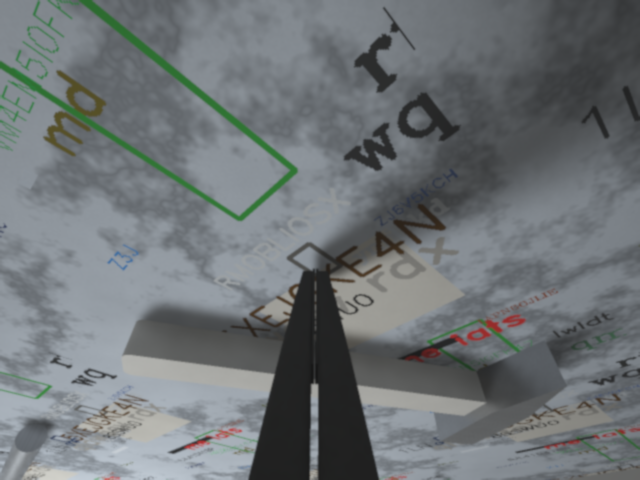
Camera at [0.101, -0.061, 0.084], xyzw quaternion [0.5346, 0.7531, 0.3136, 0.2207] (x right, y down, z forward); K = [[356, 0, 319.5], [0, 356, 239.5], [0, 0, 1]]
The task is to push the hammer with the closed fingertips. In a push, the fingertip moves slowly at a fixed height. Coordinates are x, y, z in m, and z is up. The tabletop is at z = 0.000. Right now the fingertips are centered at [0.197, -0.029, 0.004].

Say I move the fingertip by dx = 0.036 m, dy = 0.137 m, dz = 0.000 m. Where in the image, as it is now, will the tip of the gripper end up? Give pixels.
[542, 375]

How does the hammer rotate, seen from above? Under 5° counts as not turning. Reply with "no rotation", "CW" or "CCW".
CW

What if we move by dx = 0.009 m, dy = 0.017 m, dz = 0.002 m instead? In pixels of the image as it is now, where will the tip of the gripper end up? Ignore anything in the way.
[349, 308]
